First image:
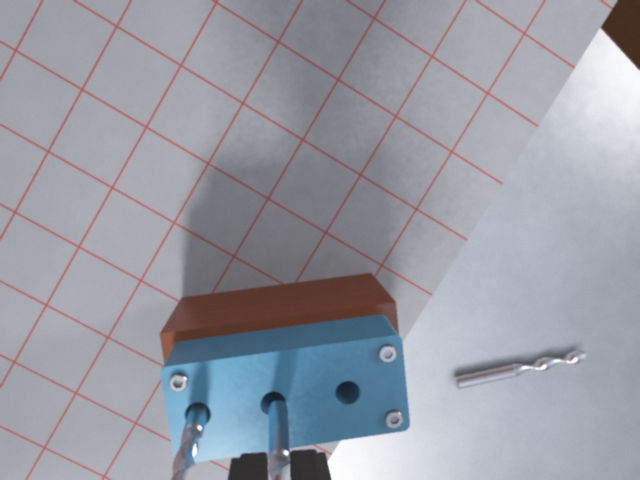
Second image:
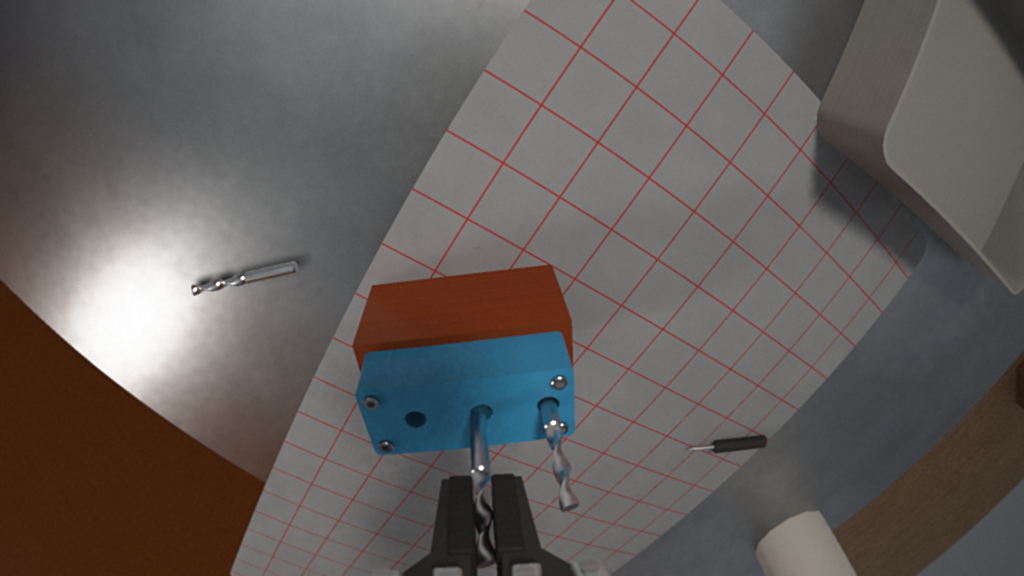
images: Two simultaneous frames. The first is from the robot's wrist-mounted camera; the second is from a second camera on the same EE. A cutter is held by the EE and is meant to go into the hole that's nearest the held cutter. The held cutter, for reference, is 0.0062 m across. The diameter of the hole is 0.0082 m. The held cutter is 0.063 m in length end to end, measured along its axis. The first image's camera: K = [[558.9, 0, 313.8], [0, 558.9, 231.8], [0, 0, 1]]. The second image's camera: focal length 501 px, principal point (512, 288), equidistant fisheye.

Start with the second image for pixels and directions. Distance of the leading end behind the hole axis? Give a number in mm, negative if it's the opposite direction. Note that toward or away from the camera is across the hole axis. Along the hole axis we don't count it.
-0.3
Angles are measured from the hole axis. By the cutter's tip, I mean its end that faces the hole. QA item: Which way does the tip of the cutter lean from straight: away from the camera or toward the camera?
The tip leans 3° away from the camera.
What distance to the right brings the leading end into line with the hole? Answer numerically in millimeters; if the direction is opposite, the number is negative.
1.5
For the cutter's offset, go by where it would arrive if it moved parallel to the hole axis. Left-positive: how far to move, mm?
-1.5 mm
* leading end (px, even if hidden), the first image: (278, 408)
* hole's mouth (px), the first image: (273, 403)
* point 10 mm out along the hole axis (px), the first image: (273, 418)
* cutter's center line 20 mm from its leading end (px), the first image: (279, 442)
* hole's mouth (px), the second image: (481, 413)
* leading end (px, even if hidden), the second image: (477, 418)
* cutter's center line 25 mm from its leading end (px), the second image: (480, 466)
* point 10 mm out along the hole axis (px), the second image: (482, 432)
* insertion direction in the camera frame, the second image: [-0.08, -0.47, 0.88]
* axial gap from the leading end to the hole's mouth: 2.9 mm
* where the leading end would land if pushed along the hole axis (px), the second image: (477, 413)
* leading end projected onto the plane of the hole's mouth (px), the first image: (278, 404)
